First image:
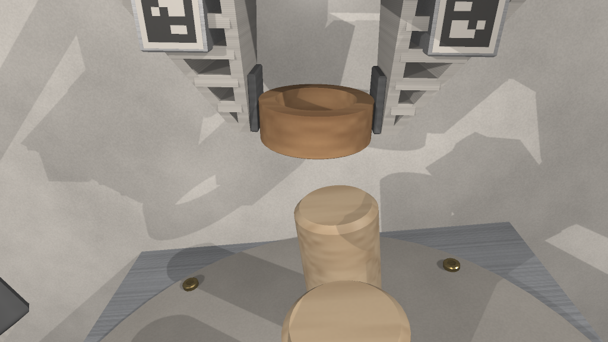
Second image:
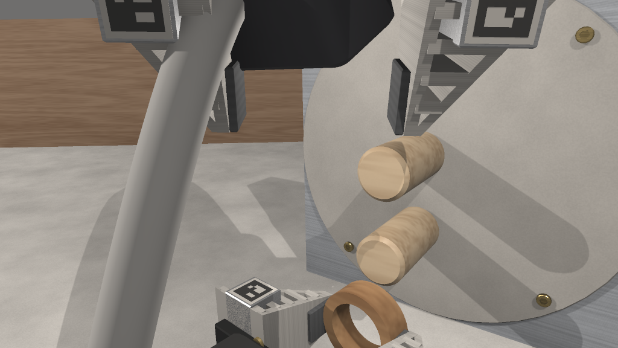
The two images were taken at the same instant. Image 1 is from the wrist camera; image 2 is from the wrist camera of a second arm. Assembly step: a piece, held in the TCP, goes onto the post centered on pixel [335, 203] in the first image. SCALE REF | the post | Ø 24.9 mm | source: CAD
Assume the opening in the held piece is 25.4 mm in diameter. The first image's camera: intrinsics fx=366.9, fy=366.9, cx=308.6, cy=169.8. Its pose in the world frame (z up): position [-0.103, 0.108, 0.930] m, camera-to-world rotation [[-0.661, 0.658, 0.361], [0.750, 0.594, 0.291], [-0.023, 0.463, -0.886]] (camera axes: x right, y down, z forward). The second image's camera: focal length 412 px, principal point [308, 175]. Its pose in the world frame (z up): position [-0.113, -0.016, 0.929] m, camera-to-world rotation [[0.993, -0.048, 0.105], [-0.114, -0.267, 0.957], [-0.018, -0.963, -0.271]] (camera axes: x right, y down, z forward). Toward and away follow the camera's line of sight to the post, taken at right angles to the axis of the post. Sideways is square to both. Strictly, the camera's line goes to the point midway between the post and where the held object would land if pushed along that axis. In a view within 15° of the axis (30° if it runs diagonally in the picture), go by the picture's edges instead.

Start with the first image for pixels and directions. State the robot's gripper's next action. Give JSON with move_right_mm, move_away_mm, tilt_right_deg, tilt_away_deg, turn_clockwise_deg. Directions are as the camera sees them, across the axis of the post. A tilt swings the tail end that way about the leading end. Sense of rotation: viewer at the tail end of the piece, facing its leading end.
{"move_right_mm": 3.7, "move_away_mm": -20.3, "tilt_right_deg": -7, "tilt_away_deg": 0, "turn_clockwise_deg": 0}
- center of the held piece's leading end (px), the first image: [315, 136]
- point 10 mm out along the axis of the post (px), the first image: [332, 173]
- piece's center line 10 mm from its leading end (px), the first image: [316, 106]
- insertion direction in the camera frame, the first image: [0.12, 0.88, 0.46]
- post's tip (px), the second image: [378, 262]
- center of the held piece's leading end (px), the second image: [372, 318]
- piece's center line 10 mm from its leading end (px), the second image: [359, 329]
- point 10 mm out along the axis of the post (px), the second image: [368, 271]
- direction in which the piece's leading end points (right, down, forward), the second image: [0.68, -0.22, 0.70]
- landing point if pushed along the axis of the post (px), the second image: [385, 303]
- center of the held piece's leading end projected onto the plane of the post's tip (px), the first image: [319, 172]
